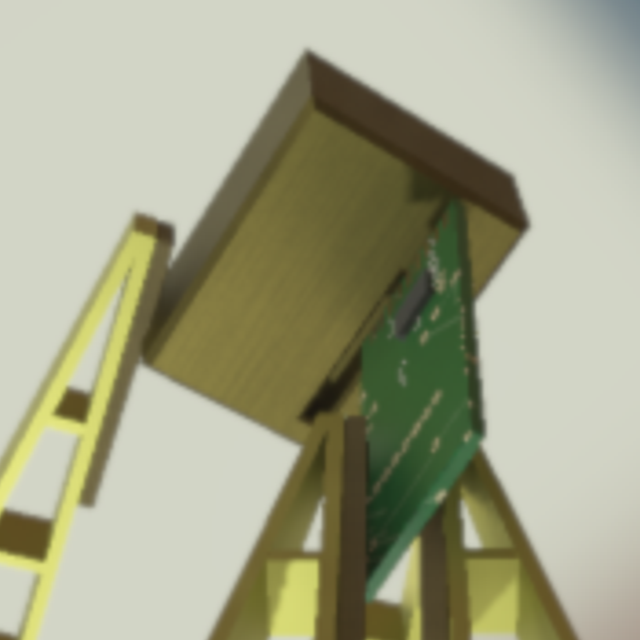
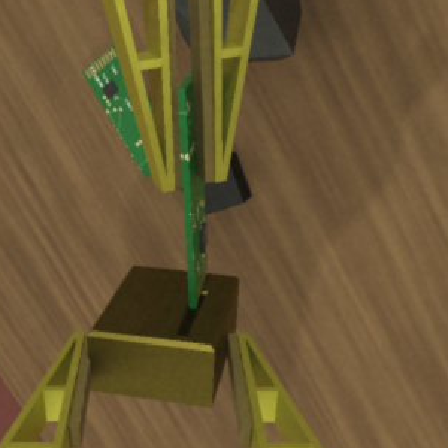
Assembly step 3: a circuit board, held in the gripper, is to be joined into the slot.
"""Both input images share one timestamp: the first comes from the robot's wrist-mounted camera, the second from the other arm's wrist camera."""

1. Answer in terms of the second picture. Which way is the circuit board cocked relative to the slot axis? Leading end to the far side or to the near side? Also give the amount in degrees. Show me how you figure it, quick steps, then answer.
If it were straight, the circuit board would be seen about 64° from end-on
It's seen about 62° from end-on
Its back end leans 64 - 62 = 2° to the near side, so its leading end points to the far side
=> Far side, 2 deg
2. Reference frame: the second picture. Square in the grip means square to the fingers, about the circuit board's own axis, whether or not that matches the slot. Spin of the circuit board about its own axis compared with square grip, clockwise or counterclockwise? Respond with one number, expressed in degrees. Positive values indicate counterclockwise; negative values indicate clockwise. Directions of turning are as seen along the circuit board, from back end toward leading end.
-30
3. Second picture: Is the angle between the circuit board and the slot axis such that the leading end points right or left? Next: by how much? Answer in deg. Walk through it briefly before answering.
Leading end at [198, 288]
50 mm back along its center line: [189, 78]
If it were straight, that would be at [205, 77]
The difference has a component of 16.7 px left
At about 4.72 px/mm, that's 16.7 / 4.72 = 3.5 mm
Its back end leans asin(3.5 / 50) = 4° that way, so its leading end points right
=> Right, 4 deg
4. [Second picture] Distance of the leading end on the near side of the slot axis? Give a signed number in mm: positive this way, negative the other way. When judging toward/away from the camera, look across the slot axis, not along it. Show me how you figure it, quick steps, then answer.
The second picture: leading end at [198, 288], slot at [191, 312]
The first picture: leading end at [412, 275], slot at [361, 352]
Let g be the gap along the axis, d the offset away from the second picture's camera, and s the offset to the right in the second picture
s ≈ 1.7 mm
In the second picture it looks 5.8 mm out along the axis: 0.88 g + 0.47 d = 5.8
In the first picture it looks -7.8 mm out along the axis: 0.47 g - 0.77 d + 0.42 s = -7.8
Solving: g = 0.5 mm, d = 11.4 mm
=> -11.4
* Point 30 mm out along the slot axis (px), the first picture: [380, 490]
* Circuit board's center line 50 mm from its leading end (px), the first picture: [419, 517]
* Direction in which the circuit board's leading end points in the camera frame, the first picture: [-0.02, -0.56, 0.83]
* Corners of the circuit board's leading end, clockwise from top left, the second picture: [201, 270], [207, 270], [196, 309], [189, 309]
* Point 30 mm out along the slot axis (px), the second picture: [194, 188]
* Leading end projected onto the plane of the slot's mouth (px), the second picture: [198, 290]
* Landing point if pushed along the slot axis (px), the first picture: [412, 273]
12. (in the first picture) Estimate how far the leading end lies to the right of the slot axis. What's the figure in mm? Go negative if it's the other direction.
7.2
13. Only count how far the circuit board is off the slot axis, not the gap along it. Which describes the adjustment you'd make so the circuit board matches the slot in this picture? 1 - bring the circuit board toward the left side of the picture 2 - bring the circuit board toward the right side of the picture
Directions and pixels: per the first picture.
1
